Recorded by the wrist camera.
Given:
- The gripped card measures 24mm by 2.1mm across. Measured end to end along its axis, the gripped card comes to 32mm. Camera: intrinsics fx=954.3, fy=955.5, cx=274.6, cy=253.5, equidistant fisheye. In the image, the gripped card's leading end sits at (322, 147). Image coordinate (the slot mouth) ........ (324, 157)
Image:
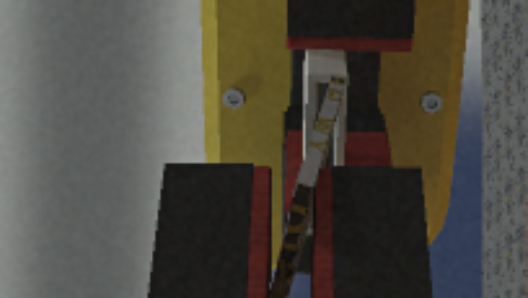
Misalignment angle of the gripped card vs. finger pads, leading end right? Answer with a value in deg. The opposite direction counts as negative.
9

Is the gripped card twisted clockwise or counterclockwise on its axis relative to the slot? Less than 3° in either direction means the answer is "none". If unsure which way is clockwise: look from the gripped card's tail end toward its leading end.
clockwise

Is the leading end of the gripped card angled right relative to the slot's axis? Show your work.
Leading end at (322, 147)
30 mm back along its center line: (287, 256)
If it were straight, that would be at (326, 258)
The difference has a component of 38.4 px left
At about 8.05 px/mm, that's 38.4 / 8.05 = 4.8 mm
Its tail end leans asin(4.8 / 30) = 9° that way, so its leading end points right
Answer: yes

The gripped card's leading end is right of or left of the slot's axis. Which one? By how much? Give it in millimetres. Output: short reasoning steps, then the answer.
Leading end at (322, 147), slot at (324, 157)
Gap along the axis ≈ 2.1 mm
Pushed straight in, it lands at (321, 141)
Its miss has a component of 1.9 px left
Scale that way ≈ 6.51 px/mm
Offset = 1.9 / 6.51 = 0.3 mm
Answer: left, 0.3 mm

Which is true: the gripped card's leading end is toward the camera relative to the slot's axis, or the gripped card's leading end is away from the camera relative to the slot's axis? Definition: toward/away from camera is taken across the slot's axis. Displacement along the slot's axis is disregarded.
toward

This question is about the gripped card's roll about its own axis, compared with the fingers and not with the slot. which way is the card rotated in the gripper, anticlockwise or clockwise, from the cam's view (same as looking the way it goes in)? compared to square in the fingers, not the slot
clockwise

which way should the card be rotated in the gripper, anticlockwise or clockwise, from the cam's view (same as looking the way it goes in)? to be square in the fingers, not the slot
anticlockwise
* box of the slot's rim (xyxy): [313, 83, 336, 226]
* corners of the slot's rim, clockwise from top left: (317, 83), (336, 84), (330, 226), (313, 226)
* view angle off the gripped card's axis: 28°
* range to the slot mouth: 14.7 cm
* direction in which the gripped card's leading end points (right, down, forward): [0.18, -0.55, 0.82]
